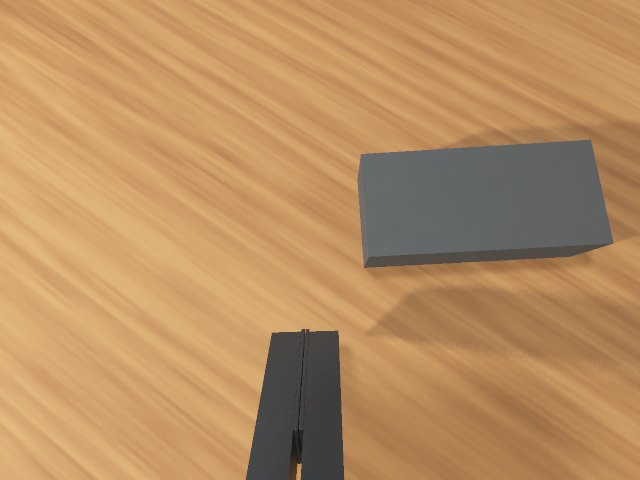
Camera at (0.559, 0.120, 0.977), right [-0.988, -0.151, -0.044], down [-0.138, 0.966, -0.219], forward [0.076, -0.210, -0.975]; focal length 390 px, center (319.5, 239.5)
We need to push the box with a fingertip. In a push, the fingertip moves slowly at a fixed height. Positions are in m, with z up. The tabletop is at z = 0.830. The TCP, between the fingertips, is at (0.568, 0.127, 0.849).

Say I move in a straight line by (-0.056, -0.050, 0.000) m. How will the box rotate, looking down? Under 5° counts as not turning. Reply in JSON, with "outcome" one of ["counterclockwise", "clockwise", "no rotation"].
{"outcome": "no rotation"}
